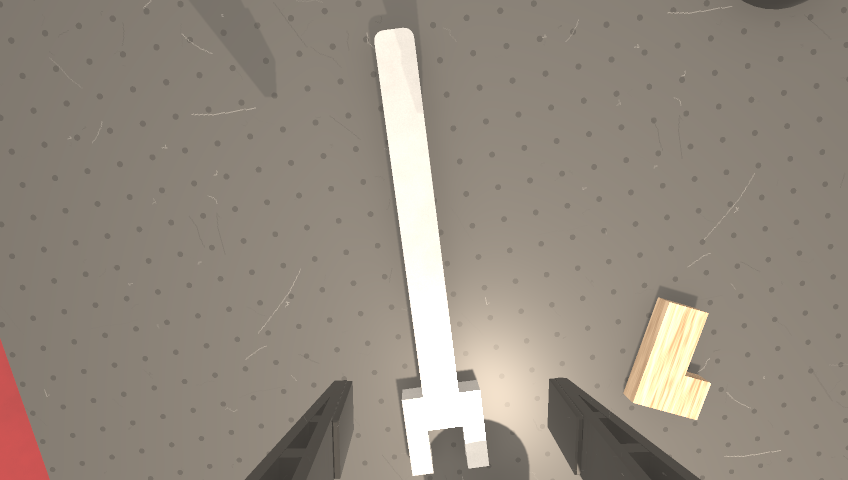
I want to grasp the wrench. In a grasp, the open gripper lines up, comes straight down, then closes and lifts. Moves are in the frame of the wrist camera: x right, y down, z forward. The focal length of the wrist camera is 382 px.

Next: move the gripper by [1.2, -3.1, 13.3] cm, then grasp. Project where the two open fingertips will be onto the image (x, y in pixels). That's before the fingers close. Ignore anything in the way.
[409, 269] and [500, 268]

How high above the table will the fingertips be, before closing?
0.9 cm

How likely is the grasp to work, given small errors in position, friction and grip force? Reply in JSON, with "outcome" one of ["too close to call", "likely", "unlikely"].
{"outcome": "unlikely"}
